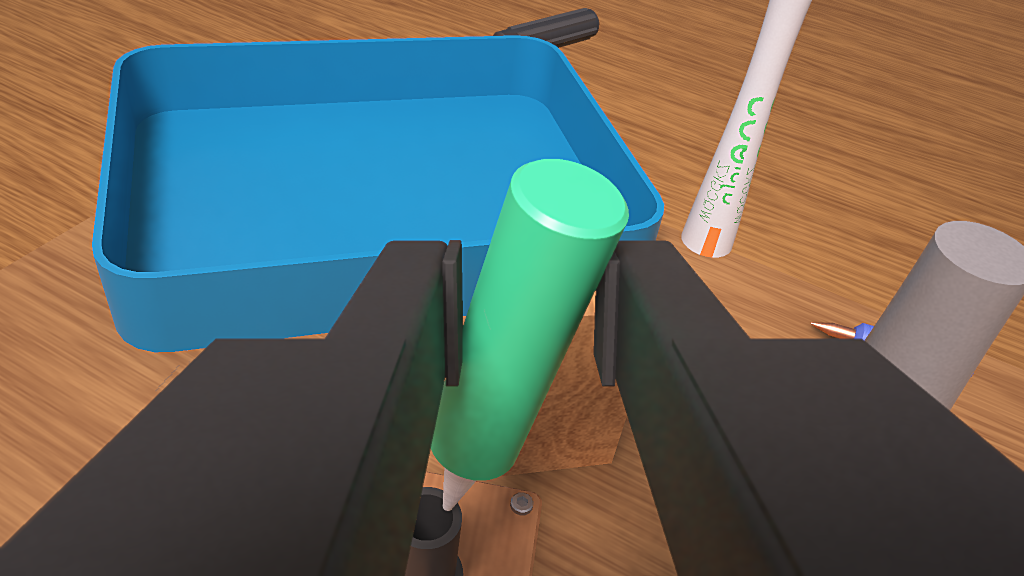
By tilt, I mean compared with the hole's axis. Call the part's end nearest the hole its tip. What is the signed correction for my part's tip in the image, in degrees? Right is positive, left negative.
9°
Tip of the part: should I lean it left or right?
Right.
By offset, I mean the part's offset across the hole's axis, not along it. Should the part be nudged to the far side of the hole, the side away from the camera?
No
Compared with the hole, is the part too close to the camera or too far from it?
Too far
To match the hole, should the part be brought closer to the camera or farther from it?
Closer
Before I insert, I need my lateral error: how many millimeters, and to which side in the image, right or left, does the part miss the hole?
4 mm, right
